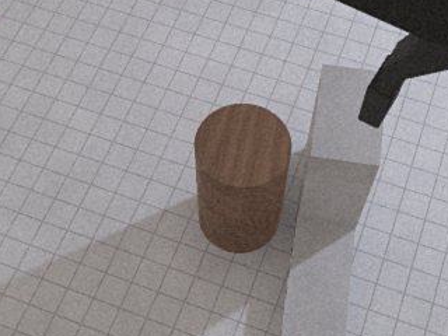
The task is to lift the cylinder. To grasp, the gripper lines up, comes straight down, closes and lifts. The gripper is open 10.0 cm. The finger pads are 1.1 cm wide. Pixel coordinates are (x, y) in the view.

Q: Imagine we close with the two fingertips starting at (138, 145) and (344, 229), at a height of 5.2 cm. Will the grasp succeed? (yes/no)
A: yes
